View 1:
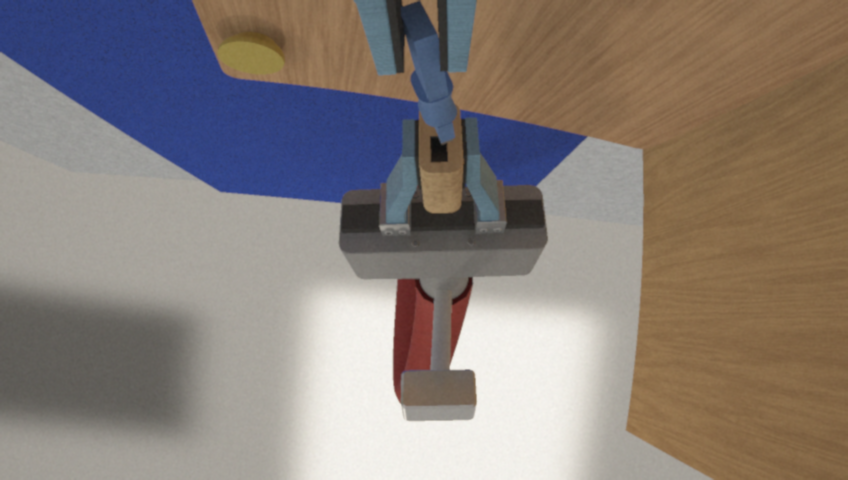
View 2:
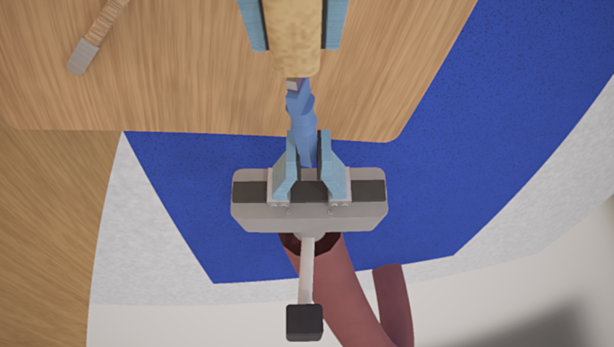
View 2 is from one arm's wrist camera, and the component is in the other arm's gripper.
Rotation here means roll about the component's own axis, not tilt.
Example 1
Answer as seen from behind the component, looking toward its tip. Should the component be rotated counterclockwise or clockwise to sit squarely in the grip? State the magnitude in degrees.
19 degrees clockwise
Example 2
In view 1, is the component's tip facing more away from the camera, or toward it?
Away
